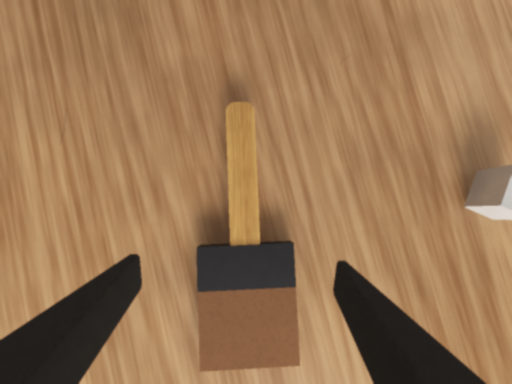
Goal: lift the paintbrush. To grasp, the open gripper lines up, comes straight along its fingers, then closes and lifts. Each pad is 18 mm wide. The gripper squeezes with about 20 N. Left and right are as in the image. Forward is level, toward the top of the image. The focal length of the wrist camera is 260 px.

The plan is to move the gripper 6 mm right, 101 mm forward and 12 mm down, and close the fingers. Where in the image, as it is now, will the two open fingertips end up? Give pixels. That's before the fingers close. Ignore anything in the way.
[169, 67] and [334, 75]

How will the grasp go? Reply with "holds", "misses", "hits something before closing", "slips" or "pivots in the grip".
misses

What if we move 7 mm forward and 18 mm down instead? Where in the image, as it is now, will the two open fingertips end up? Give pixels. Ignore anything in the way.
[156, 249] and [323, 255]

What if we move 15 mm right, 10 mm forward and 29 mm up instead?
[151, 259] and [403, 267]
